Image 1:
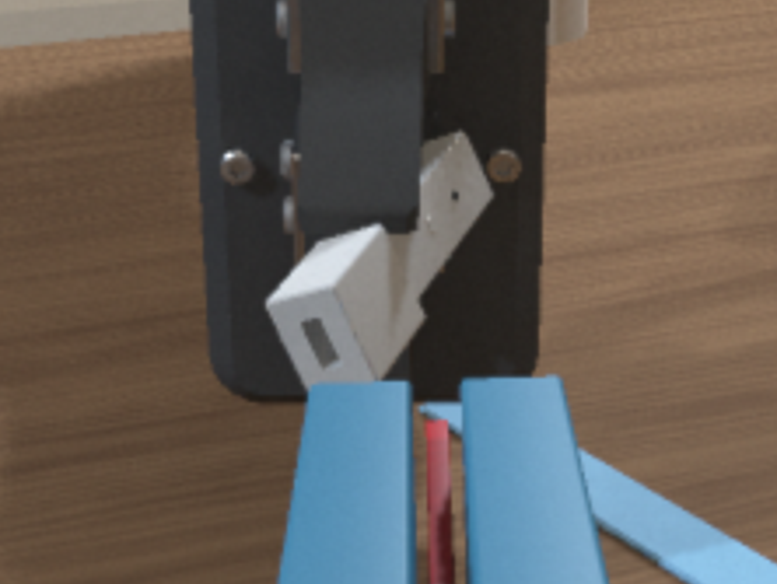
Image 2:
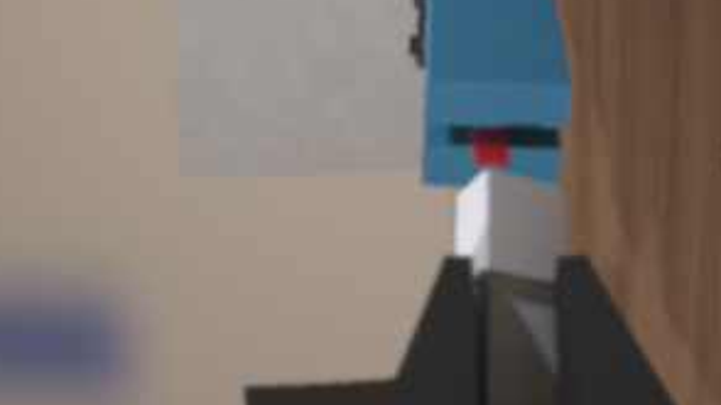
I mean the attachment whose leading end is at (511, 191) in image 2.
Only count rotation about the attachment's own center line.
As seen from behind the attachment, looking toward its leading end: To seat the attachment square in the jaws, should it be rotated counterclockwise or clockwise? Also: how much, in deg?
counterclockwise, 25°
